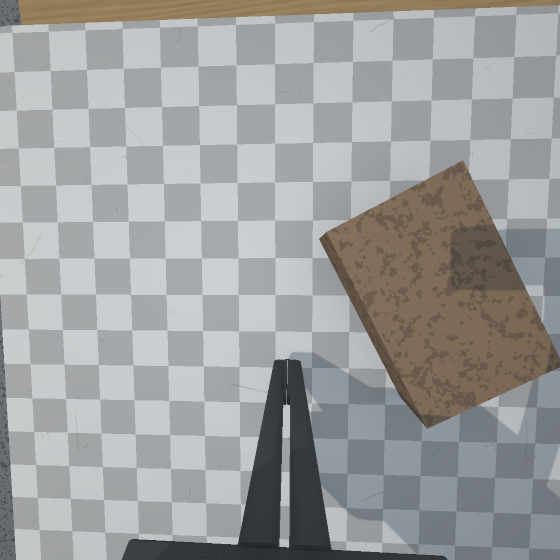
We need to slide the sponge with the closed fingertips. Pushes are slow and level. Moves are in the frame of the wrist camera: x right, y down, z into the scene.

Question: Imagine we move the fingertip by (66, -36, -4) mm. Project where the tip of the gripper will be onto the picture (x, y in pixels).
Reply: (420, 294)

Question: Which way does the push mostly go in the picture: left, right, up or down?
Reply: right

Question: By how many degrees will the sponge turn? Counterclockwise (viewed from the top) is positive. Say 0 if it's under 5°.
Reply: 0
